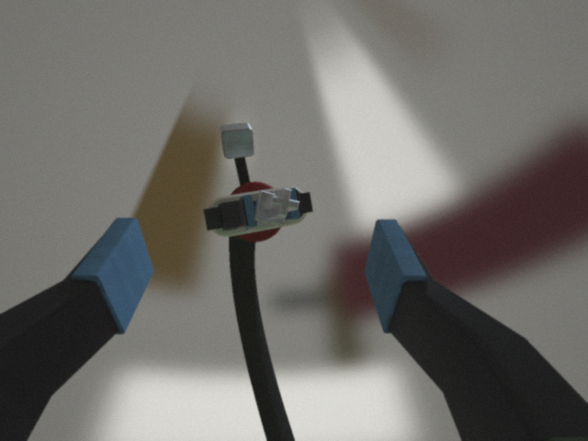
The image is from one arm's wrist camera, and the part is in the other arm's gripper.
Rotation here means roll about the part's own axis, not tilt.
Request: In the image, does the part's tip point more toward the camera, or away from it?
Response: toward
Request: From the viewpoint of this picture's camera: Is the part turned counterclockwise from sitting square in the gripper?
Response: no
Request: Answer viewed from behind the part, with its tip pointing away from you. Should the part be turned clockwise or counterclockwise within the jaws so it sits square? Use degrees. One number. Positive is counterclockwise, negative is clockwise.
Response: -22
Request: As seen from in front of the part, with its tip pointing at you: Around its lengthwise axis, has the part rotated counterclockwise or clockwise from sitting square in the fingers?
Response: clockwise
